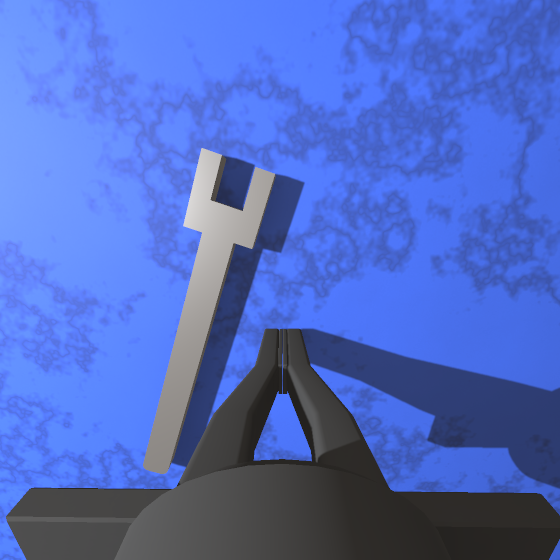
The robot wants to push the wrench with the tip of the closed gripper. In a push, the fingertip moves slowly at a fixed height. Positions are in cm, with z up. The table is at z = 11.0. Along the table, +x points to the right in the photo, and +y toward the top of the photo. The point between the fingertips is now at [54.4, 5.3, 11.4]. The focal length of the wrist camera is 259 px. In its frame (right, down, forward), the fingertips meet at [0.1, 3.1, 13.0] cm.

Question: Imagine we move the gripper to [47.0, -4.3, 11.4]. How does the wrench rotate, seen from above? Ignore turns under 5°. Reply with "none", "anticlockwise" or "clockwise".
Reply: none

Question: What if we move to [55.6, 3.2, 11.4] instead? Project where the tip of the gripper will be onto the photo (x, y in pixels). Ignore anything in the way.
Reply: [305, 377]
